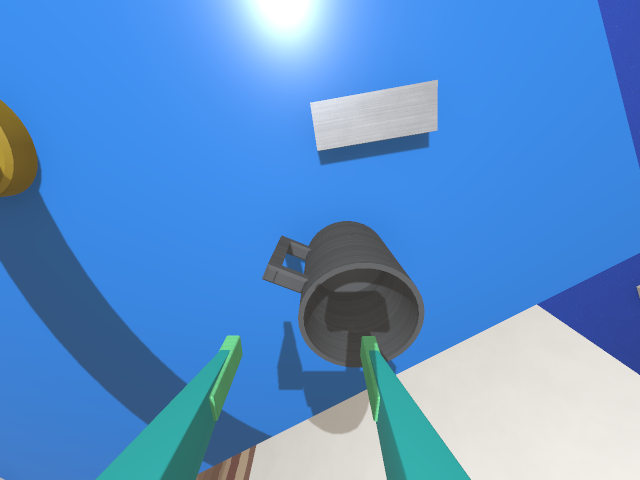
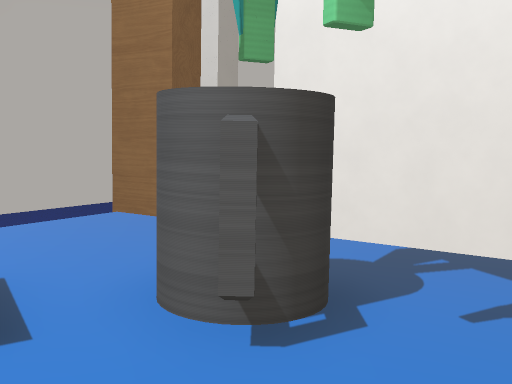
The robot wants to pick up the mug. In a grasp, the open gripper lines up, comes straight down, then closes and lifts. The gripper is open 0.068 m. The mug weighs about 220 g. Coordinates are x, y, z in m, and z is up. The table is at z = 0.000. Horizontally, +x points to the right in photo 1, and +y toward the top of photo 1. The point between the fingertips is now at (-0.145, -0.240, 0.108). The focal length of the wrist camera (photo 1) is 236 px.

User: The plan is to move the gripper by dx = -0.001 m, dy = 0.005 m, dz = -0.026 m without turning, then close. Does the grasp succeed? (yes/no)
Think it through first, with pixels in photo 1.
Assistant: Open fingertips: (252, 310) and (353, 310)
Their height above the table: 0.082 m
Way in: clear.
The fingers overlap it by 0.010 m from their tips.
Width at the pads: 0.004 m
Once gripped, the pads press on it head-on.
Weight: about 220 g
Center of mass: (344, 276), 0.032 m horizontally from the middle of where it's gripped
The pads can hold that.
Answer: yes
